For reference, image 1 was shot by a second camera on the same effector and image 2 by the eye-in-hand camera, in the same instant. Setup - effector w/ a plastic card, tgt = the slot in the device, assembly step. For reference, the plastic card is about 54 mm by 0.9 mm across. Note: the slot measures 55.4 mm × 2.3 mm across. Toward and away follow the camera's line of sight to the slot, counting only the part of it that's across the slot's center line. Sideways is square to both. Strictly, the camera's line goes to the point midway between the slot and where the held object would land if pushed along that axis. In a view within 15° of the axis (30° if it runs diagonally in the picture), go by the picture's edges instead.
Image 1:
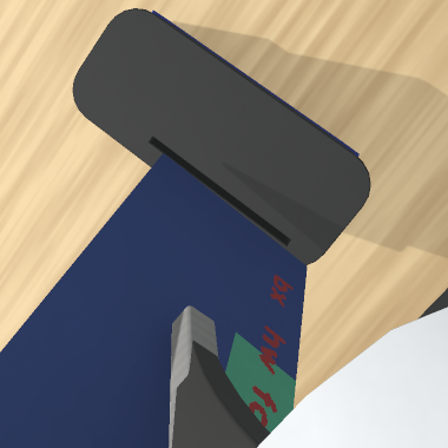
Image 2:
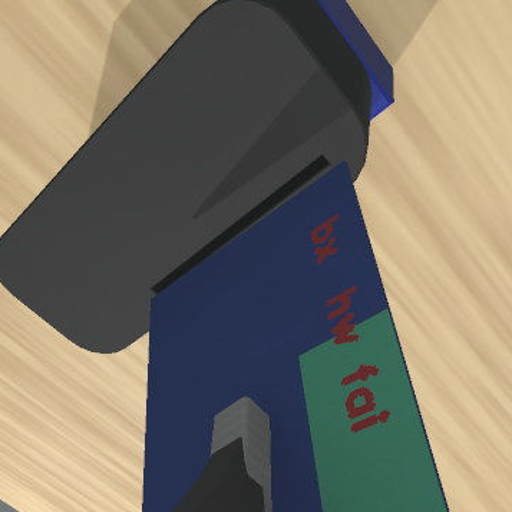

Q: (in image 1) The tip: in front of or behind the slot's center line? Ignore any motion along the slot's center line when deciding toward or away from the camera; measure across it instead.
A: behind
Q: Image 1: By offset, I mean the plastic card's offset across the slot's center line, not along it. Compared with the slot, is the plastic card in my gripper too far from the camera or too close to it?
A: It's too far from the camera.
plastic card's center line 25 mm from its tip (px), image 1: (210, 267)
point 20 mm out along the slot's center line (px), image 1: (212, 209)
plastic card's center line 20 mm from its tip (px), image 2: (244, 311)
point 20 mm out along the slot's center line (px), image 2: (208, 281)
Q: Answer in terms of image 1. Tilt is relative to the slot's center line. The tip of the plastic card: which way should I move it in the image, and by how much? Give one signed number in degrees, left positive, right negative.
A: 6.1°
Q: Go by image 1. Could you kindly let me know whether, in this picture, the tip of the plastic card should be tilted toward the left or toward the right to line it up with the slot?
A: The tip should be tilted toward the left.
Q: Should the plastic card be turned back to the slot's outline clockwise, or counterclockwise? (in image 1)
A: counterclockwise
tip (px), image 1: (233, 209)
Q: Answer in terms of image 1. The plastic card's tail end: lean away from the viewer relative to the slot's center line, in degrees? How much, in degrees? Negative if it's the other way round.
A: +19.3
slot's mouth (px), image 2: (229, 233)
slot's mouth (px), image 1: (218, 190)
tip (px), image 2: (238, 237)
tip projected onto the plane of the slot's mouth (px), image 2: (246, 216)
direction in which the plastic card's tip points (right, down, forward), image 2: [-0.09, -0.80, 0.59]
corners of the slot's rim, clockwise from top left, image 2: (151, 288), (321, 155), (328, 164), (157, 294)
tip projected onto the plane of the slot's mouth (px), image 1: (234, 199)
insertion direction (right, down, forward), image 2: [0.17, -0.63, 0.75]
